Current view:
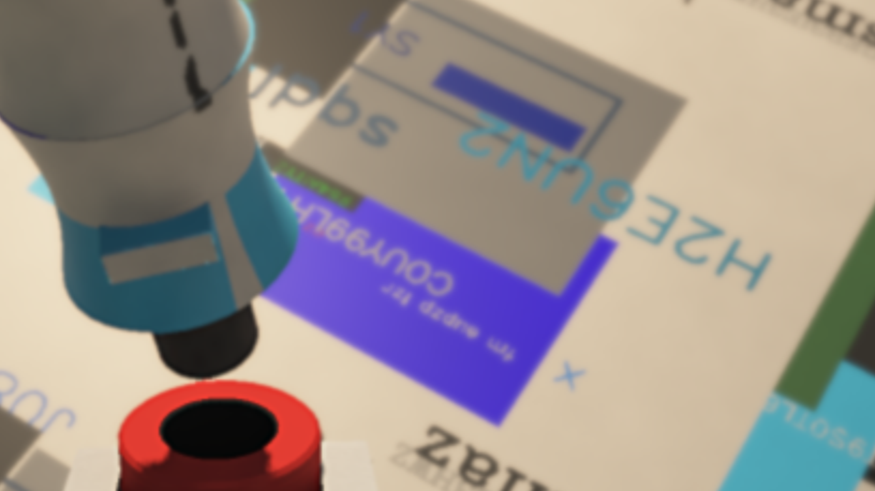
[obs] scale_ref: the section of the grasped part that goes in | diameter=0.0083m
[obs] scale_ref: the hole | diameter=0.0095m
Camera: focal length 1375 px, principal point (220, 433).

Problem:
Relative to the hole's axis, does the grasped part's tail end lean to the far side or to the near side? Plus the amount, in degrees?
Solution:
near side, 16°
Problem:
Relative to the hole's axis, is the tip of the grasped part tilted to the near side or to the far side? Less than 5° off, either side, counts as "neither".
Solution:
far side
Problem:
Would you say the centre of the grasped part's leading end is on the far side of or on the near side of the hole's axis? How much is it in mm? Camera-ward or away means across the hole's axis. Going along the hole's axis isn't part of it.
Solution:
0 mm
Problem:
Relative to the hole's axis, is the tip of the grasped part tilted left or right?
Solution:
right
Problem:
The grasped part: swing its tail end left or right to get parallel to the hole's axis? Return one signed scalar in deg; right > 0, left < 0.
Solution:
11
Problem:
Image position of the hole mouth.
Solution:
(218, 427)
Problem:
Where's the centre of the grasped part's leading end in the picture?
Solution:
(209, 344)
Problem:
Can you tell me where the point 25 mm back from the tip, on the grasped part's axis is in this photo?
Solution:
(127, 81)
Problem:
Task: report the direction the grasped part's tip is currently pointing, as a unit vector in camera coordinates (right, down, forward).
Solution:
[0.21, 0.65, 0.73]
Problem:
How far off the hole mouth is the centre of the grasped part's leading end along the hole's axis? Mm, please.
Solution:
8 mm
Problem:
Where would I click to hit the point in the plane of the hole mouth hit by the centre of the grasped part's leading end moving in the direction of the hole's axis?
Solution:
(213, 428)
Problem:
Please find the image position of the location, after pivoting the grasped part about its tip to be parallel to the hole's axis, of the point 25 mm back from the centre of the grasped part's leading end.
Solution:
(194, 30)
